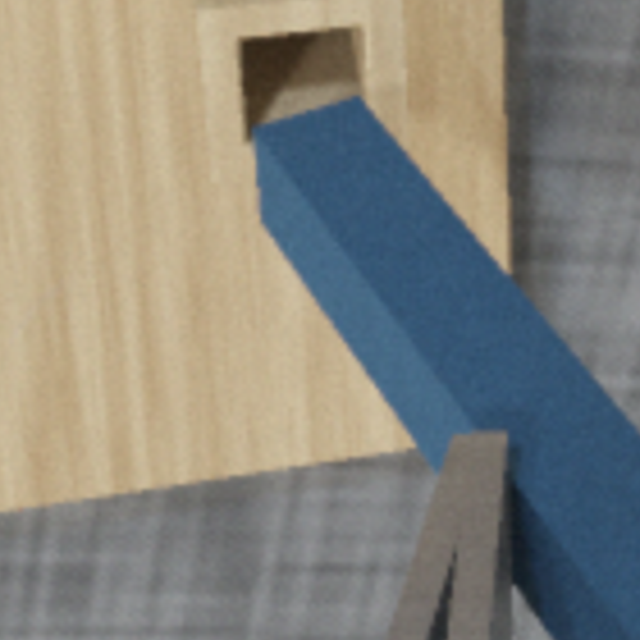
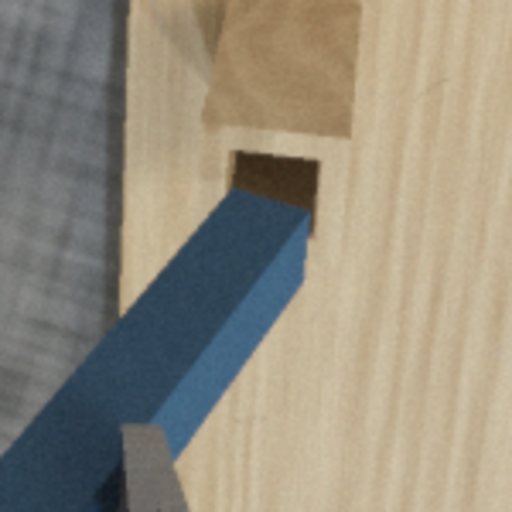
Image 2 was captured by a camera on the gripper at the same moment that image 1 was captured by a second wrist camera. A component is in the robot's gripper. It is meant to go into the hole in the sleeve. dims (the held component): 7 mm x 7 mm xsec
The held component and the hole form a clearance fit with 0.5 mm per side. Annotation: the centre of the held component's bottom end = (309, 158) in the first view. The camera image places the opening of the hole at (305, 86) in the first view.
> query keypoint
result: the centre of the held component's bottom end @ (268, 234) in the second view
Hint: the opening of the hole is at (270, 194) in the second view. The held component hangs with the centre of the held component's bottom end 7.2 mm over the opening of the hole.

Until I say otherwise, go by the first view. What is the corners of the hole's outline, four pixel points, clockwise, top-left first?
(238, 40), (364, 26), (370, 131), (247, 146)

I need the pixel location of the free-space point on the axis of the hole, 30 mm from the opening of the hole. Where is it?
(352, 388)

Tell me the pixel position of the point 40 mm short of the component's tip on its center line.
(627, 575)

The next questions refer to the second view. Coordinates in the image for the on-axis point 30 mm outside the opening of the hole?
(234, 420)

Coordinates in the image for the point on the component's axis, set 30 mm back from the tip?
(102, 445)

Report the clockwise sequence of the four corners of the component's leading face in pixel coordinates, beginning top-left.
(231, 187), (310, 211), (304, 282), (227, 257)

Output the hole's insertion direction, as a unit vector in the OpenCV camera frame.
[0.21, -0.38, 0.90]

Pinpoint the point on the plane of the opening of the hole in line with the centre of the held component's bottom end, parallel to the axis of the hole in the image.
(275, 188)

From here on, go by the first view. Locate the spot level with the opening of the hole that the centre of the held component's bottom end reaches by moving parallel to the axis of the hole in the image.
(300, 96)

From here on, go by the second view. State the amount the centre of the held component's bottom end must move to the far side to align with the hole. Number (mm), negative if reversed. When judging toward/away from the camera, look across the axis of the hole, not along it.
+0.7

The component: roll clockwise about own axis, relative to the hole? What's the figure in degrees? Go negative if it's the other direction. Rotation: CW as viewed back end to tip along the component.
0

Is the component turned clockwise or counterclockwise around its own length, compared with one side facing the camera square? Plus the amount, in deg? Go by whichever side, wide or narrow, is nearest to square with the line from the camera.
Counterclockwise, 27°

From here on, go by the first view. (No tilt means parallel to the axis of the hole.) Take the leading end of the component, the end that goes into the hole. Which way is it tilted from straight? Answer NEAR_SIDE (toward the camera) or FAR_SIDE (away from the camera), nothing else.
NEAR_SIDE

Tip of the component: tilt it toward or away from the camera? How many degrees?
Away, 2°
